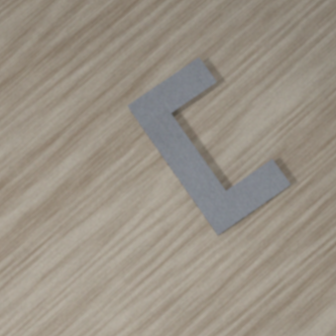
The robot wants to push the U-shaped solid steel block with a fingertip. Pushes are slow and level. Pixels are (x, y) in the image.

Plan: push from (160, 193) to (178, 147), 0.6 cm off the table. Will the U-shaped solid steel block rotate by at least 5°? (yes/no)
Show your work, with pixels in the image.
In the image, it goes mostly up.
The center of mass is at (200, 152).
The push's line passes left of the center of mass.
Pushing up, left of the center of mass, turns it clockwise.
Answer: yes
